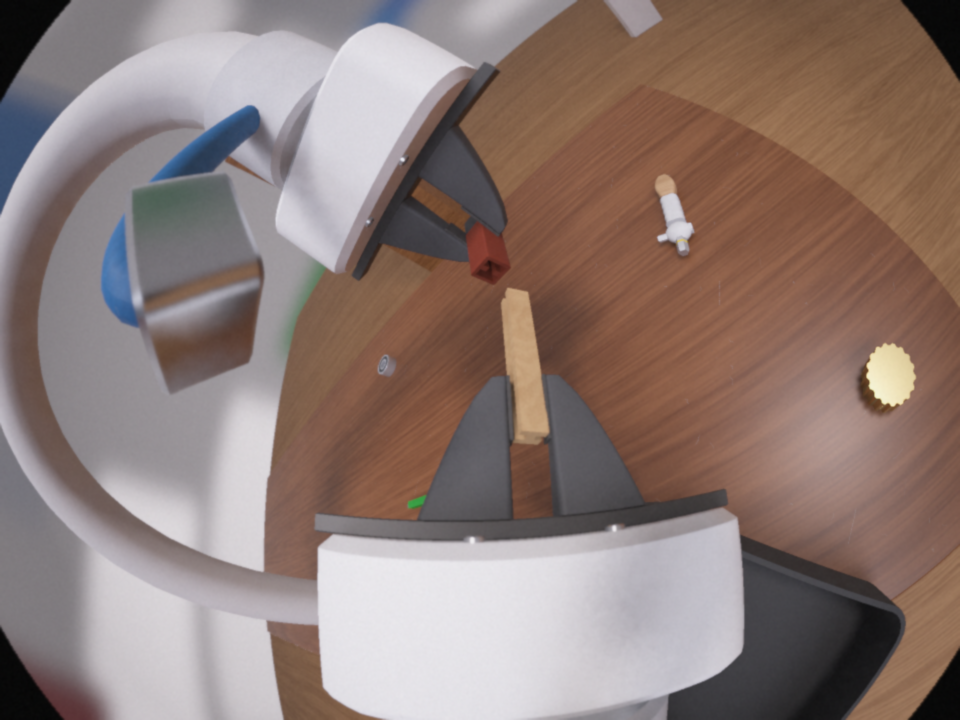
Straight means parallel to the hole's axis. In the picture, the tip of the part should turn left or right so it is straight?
left
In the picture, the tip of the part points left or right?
right
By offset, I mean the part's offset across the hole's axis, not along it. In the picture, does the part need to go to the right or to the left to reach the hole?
It needs to go to the left.
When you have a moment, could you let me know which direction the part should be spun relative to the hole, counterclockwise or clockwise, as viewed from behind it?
Clockwise
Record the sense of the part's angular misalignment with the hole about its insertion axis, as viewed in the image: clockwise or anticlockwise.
anticlockwise
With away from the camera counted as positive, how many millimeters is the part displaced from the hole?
7.5 mm
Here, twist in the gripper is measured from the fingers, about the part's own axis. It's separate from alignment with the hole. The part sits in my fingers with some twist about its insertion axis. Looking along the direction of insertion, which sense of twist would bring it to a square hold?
Counterclockwise
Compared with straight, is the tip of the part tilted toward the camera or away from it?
The tip is tilted 6° away from the camera.
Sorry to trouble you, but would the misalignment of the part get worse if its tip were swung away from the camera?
Yes
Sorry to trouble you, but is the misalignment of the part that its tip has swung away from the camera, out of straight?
Yes
